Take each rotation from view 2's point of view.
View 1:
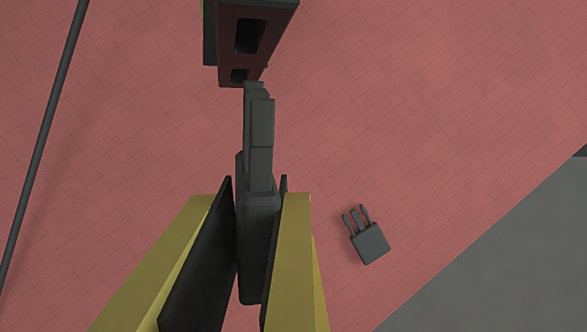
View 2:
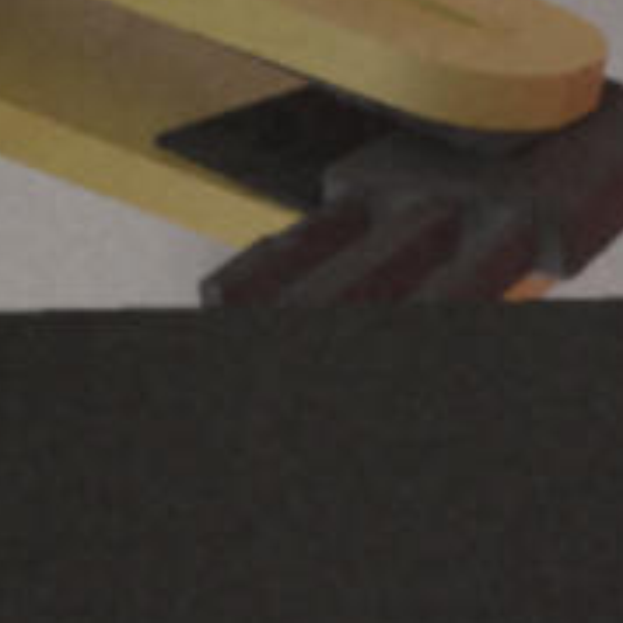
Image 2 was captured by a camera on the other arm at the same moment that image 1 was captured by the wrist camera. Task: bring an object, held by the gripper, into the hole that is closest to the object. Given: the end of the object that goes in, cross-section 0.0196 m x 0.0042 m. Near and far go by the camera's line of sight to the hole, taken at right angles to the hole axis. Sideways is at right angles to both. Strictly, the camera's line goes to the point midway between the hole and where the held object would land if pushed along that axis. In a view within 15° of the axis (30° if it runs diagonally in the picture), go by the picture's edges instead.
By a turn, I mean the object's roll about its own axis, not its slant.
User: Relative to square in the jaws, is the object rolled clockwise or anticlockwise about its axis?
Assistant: anticlockwise
